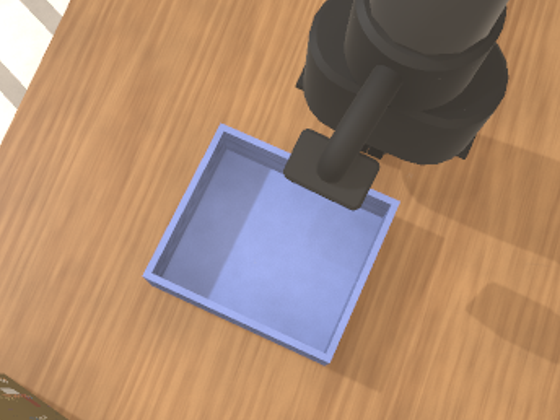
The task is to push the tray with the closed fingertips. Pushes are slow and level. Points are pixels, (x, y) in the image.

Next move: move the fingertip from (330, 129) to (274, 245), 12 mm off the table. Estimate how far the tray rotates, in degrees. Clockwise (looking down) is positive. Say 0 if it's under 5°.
0
